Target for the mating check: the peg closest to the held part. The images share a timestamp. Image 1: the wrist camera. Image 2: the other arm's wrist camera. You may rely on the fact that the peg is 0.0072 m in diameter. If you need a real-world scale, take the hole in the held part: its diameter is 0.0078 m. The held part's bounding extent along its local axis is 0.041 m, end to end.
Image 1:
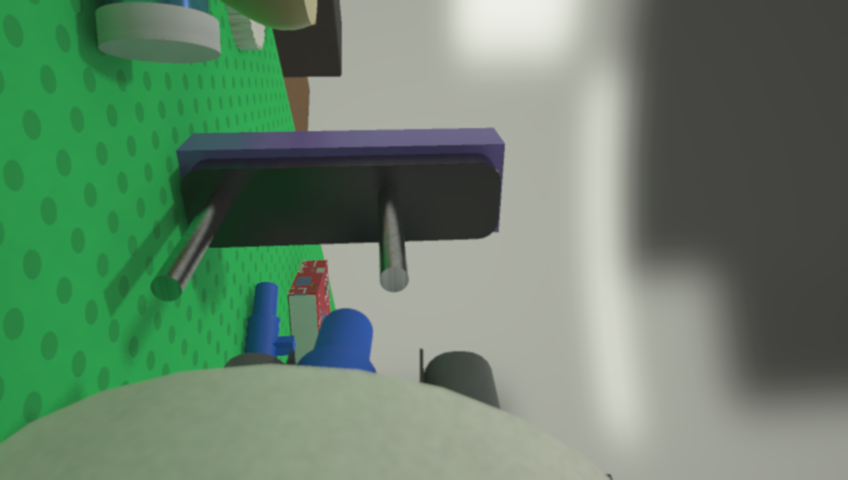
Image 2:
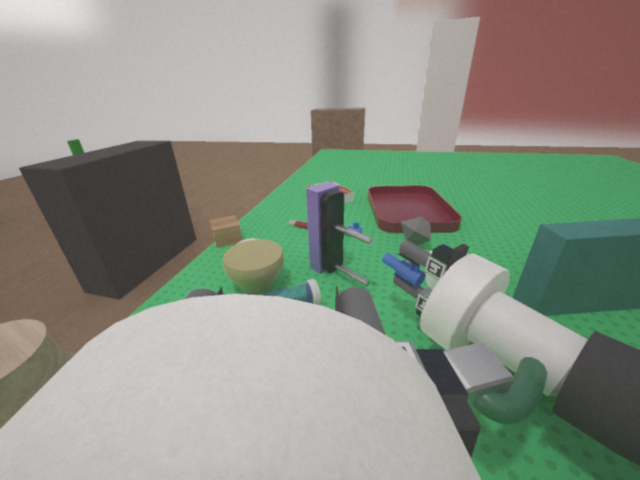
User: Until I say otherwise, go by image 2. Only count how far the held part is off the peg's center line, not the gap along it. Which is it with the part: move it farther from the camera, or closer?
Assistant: Move it closer to the camera, 6.8 mm.
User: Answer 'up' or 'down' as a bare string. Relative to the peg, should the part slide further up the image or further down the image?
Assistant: up
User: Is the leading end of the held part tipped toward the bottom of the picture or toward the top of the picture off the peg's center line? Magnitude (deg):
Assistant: Up, 7°
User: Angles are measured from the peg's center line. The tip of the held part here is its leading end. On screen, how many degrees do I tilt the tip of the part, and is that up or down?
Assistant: 7°, down
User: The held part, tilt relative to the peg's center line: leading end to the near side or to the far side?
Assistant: Far side
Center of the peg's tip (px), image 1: (394, 279)
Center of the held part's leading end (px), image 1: (346, 330)
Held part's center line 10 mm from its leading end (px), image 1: (341, 356)
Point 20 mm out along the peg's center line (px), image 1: (397, 328)
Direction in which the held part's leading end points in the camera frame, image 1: [-0.02, -0.36, 0.93]
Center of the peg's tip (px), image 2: (370, 241)
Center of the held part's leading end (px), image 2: (385, 257)
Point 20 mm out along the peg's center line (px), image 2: (387, 248)
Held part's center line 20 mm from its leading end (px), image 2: (401, 267)
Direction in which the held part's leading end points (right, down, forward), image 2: [-0.57, -0.42, 0.70]
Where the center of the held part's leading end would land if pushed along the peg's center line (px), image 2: (370, 250)
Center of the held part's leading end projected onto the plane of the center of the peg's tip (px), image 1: (350, 283)
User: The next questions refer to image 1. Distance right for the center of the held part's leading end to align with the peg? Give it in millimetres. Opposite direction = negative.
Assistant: 10.8
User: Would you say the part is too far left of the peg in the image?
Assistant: Yes
